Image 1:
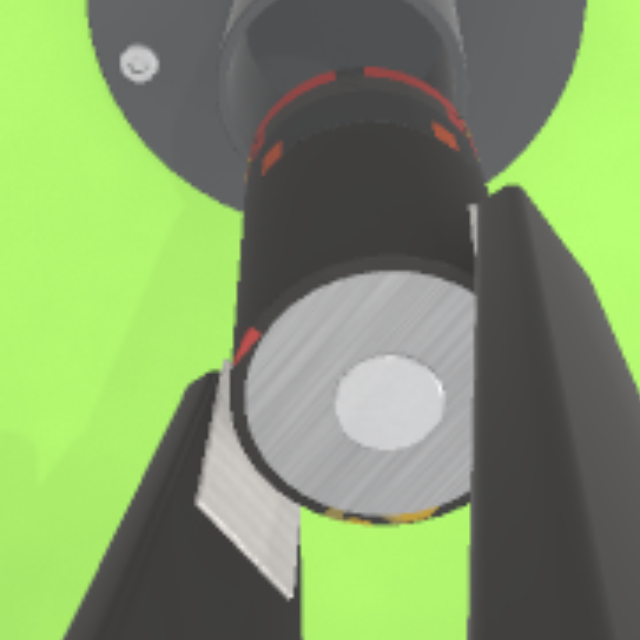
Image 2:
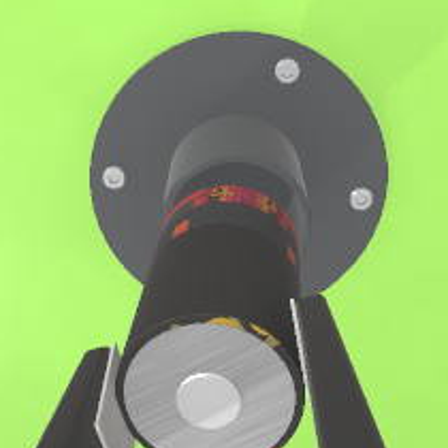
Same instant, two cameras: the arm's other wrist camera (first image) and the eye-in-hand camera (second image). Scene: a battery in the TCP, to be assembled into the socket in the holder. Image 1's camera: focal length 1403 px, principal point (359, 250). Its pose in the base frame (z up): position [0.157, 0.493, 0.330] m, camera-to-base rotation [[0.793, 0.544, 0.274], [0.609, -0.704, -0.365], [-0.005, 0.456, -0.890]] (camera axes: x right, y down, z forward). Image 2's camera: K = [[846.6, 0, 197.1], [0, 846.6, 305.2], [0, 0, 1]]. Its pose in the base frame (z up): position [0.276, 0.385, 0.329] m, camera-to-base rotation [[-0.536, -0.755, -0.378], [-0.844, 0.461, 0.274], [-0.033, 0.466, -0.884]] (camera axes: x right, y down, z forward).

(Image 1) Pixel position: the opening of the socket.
(341, 92)
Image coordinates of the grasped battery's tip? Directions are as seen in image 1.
(362, 175)
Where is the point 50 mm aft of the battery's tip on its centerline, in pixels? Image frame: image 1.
(382, 347)
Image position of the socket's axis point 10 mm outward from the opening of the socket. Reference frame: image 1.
(340, 115)
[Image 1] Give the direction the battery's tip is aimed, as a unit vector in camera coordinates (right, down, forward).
[-0.04, -0.43, 0.90]
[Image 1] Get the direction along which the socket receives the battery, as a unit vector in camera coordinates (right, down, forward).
[0.01, -0.46, 0.89]
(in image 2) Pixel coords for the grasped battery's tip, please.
(228, 250)
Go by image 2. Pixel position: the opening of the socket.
(235, 227)
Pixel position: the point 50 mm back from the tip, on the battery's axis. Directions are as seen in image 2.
(213, 364)
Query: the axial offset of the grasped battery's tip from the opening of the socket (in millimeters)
25 mm
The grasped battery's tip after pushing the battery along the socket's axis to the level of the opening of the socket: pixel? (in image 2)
(228, 212)
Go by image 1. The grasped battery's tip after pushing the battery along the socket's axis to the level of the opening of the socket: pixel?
(362, 112)
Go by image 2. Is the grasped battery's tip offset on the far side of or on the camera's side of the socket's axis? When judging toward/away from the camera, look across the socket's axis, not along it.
Camera's side
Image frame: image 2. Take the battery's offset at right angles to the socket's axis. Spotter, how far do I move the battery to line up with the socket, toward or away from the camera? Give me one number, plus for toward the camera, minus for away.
-4 mm
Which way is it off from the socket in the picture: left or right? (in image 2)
Left
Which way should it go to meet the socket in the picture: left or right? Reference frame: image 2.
Right
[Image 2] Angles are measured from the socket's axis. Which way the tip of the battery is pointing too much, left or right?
It points too much to the right.
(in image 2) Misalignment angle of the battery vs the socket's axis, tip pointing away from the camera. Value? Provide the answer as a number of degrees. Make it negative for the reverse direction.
-1
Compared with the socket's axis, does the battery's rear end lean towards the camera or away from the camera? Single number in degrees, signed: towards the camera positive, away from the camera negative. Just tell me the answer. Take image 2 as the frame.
-1
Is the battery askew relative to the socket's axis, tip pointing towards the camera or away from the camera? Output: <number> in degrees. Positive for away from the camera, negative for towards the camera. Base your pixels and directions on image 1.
2
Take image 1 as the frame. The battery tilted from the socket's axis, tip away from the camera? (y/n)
Yes
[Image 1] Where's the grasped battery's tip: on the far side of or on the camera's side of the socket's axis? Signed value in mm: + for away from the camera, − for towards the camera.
3
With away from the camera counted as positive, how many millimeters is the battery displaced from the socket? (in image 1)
3 mm
